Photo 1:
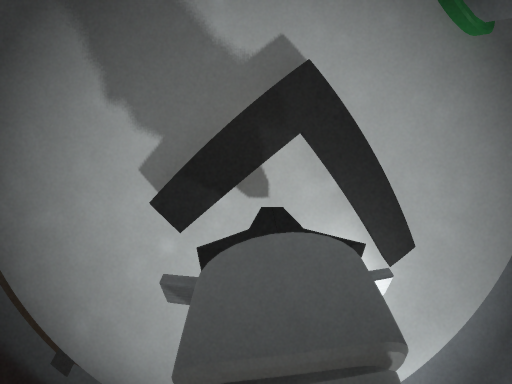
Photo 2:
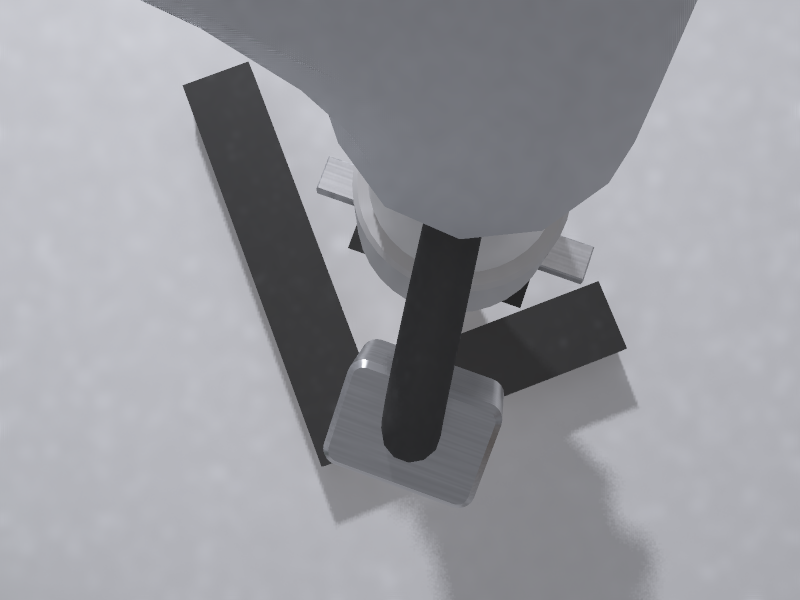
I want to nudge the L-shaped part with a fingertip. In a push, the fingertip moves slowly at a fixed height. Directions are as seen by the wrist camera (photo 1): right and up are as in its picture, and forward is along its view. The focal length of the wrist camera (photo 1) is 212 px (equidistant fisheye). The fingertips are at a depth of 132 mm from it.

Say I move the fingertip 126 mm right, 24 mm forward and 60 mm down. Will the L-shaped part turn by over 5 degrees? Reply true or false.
false

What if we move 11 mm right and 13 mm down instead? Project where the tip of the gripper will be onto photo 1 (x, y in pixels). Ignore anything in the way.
(288, 233)
